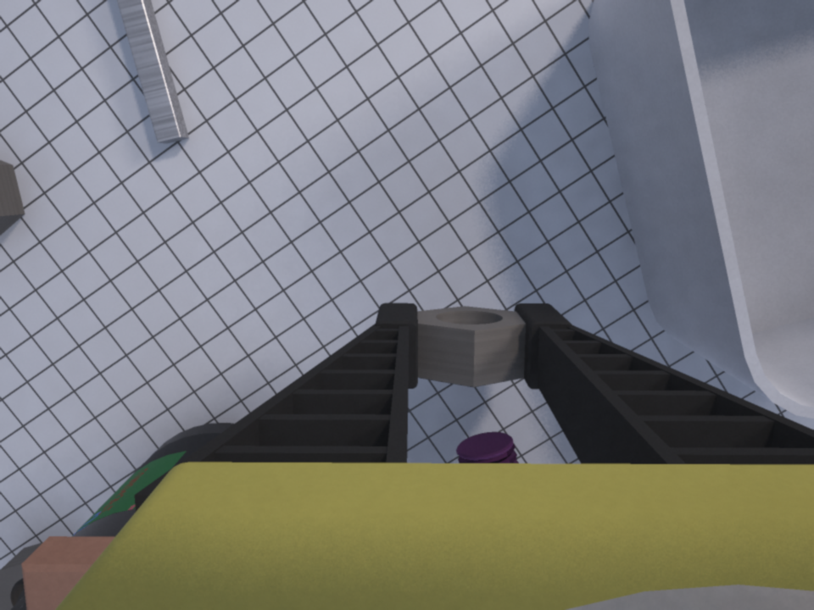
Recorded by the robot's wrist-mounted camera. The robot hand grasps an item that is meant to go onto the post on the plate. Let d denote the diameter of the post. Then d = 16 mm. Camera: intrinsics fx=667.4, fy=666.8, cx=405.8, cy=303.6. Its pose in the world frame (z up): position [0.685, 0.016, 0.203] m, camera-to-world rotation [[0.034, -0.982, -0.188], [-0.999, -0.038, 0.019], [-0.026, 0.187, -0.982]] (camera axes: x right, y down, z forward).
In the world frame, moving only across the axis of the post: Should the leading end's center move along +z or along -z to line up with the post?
-z

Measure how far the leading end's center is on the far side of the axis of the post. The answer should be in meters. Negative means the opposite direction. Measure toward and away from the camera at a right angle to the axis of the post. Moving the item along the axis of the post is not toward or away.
-0.0054

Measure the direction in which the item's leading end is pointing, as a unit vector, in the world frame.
[-1.00, -0.03, 0.00]

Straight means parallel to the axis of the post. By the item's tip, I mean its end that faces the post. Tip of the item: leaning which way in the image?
Left

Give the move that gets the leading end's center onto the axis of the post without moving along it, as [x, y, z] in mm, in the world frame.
[0.0, 0.0, -5.4]

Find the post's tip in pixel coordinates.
(484, 443)

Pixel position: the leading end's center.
(468, 369)

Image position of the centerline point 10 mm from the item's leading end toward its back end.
(468, 331)

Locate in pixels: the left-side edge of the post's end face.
(457, 448)

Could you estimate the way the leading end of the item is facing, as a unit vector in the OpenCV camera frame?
[0.00, 0.98, 0.19]

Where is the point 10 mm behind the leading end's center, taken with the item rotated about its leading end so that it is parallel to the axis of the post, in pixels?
(459, 332)

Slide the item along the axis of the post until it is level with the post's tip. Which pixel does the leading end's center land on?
(486, 451)

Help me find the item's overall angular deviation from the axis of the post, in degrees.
12.9°
